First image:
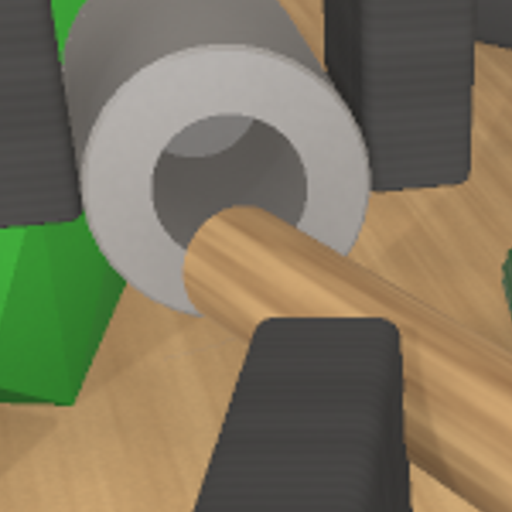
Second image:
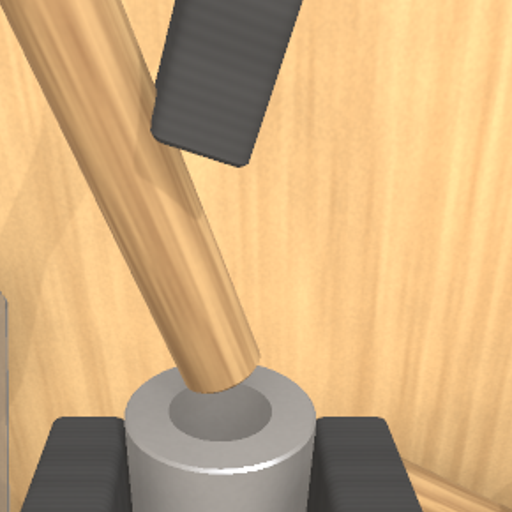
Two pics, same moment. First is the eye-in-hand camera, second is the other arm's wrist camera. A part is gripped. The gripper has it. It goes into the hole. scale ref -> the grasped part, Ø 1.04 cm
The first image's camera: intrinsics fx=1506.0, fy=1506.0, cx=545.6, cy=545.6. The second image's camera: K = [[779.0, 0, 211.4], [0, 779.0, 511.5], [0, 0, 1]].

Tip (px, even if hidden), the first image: [235, 263]
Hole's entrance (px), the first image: [230, 190]
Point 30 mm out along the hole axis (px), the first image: [292, 348]
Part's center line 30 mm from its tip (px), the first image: [441, 395]
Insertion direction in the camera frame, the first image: [-0.30, -0.54, 0.78]
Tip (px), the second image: [223, 370]
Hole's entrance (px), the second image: [220, 410]
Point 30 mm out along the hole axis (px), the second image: [222, 160]
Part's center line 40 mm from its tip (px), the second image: [76, 37]
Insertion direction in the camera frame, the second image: [0.00, 0.73, 0.68]
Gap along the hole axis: 0.2 cm
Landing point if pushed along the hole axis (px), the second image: [223, 384]
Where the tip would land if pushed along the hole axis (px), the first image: [232, 253]

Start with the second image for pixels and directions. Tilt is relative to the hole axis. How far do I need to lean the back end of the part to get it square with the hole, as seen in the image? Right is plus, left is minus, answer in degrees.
21°

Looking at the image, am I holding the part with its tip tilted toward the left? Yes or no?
No

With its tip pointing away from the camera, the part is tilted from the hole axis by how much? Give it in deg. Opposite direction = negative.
1

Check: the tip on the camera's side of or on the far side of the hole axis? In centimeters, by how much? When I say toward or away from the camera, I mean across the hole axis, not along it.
Far side, 0.6 cm
